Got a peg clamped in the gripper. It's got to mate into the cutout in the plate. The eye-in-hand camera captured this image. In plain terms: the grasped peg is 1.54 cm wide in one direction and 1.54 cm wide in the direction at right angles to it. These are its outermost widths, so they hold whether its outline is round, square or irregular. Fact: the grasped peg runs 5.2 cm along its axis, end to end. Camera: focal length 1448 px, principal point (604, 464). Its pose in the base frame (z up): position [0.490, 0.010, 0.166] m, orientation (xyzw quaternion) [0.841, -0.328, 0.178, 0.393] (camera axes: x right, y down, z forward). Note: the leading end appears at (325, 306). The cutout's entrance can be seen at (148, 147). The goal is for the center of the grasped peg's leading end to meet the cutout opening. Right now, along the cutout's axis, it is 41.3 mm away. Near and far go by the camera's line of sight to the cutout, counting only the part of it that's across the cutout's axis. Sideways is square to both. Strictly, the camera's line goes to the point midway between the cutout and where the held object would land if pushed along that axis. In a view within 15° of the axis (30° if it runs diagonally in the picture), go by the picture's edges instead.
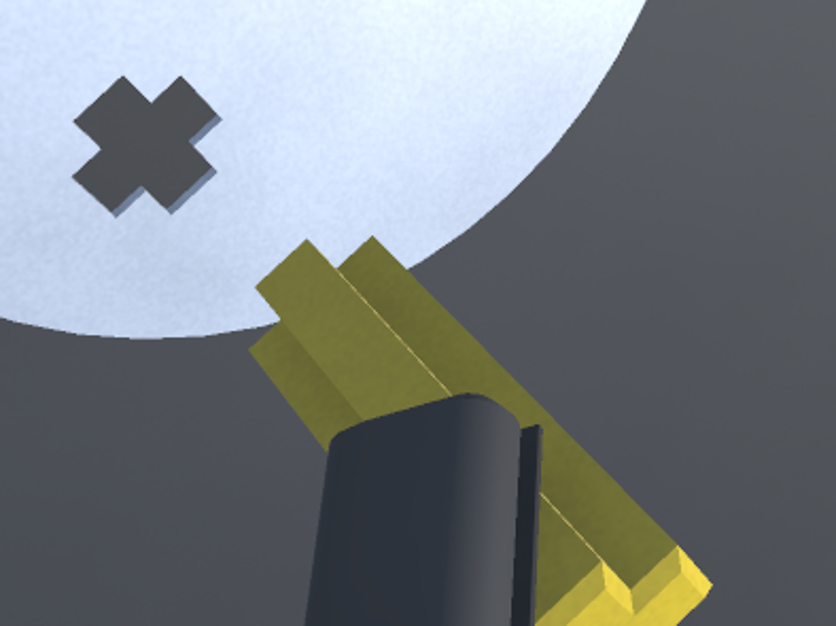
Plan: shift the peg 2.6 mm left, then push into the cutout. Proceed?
Yes. It's already straight, so go ahead.

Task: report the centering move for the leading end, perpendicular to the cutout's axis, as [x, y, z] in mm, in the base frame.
[-2.6, -0.2, 0.0]

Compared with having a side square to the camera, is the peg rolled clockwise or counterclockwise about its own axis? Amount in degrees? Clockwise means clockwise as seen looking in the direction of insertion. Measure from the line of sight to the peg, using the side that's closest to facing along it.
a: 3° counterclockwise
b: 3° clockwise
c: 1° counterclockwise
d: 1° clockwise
a

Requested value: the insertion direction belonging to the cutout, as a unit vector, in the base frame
[0.00, 0.00, -1.00]

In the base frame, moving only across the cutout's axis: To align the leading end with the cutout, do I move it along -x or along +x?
-x

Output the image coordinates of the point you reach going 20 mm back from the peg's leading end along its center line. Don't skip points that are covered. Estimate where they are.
(421, 417)

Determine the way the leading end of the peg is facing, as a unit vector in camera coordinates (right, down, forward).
[-0.53, -0.54, 0.66]

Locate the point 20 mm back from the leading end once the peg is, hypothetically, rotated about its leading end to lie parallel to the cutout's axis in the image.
(428, 419)

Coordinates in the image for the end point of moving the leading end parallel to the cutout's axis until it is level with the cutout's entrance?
(163, 130)
